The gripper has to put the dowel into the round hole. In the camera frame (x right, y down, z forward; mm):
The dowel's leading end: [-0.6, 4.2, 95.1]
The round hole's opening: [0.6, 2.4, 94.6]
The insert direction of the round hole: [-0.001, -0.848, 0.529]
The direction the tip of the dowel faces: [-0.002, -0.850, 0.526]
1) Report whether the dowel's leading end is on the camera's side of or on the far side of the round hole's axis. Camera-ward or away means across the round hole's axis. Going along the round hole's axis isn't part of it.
far side
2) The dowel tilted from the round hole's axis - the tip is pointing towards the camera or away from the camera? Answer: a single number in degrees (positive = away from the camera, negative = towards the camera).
0
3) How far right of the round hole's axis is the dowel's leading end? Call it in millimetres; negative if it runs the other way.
-1.2
